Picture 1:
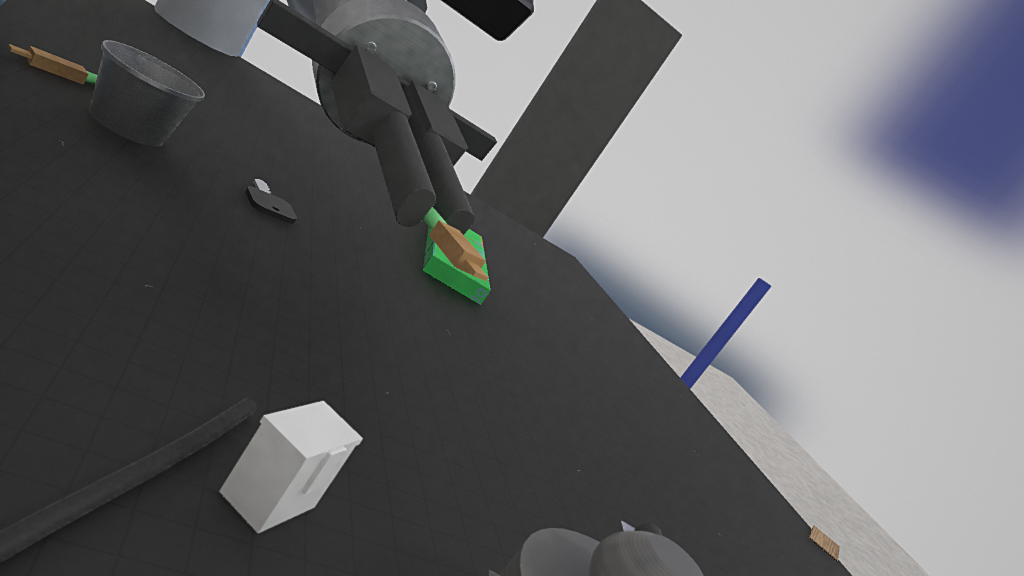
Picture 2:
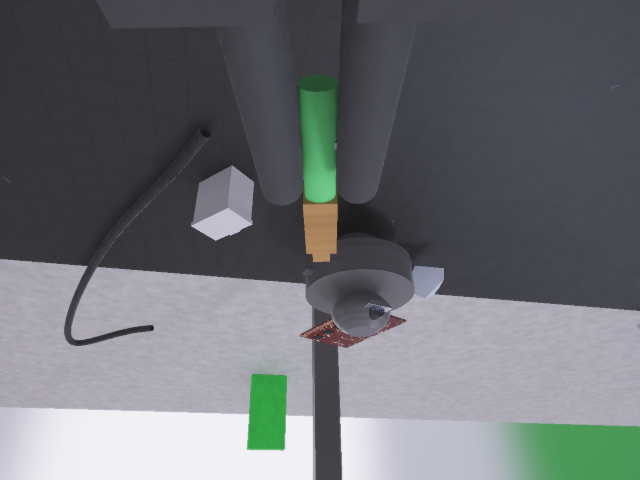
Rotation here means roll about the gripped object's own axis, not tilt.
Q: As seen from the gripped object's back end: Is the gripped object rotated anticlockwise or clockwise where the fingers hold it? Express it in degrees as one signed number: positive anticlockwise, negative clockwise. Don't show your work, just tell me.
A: 0

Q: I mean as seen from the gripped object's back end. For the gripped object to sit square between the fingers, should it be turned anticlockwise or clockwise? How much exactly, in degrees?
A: 0°

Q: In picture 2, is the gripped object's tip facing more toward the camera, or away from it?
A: away
